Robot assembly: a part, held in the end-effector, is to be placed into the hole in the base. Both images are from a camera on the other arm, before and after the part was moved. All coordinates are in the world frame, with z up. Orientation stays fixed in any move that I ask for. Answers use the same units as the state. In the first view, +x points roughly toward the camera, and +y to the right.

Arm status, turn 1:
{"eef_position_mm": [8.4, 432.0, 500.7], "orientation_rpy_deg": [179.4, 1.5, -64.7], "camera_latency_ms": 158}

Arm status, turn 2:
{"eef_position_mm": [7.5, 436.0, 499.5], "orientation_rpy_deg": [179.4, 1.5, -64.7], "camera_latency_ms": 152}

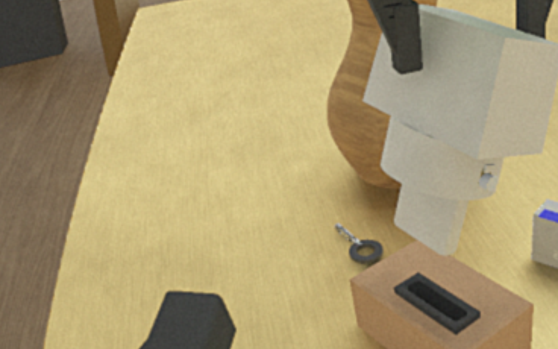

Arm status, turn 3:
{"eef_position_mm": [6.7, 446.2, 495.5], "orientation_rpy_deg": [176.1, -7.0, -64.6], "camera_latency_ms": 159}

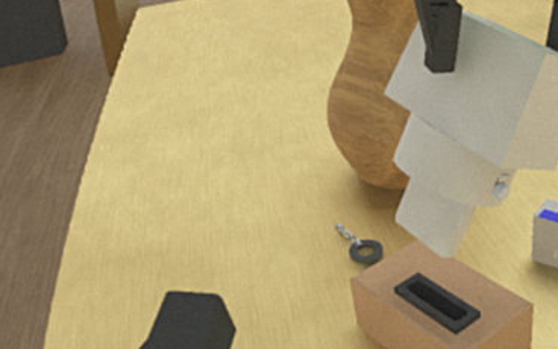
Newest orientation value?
[176.1, -7.0, -64.6]
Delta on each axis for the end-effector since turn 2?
[-0.8, 10.2, -4.0]
